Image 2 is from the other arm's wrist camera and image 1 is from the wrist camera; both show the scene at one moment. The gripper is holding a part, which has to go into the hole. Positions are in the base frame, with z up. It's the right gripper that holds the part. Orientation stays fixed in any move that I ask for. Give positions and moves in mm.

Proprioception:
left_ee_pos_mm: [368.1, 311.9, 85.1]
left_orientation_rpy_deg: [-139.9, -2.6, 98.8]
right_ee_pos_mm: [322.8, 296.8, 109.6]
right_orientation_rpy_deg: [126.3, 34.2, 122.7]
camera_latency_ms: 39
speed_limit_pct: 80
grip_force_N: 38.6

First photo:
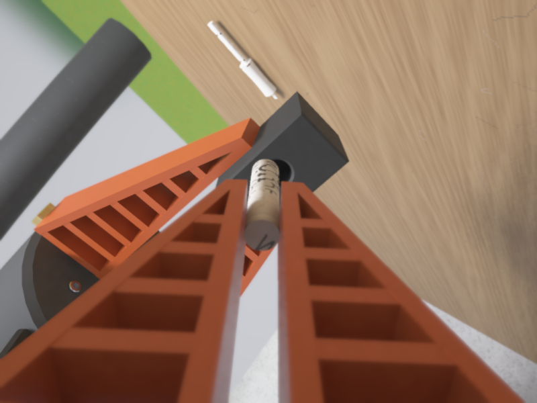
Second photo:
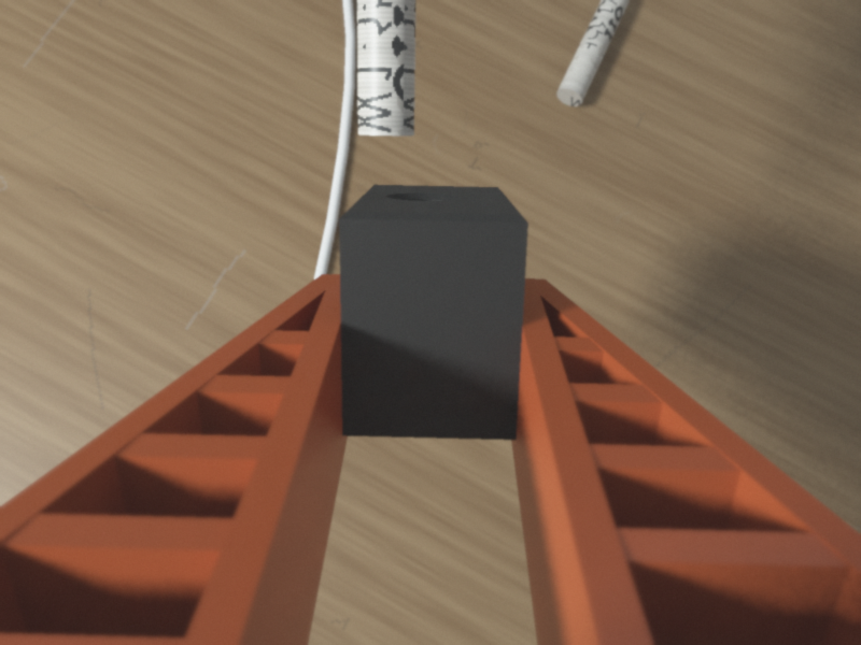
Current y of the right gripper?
296.8 mm
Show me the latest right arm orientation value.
[126.3, 34.2, 122.7]
